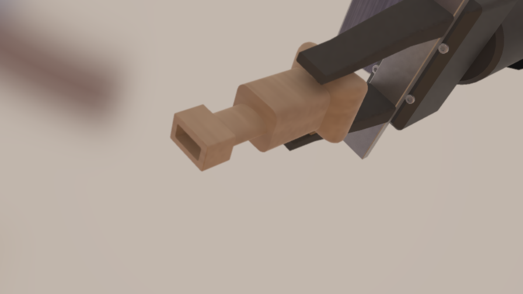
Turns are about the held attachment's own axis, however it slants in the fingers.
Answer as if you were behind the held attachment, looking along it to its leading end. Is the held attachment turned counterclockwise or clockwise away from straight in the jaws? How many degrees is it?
Clockwise, 5°
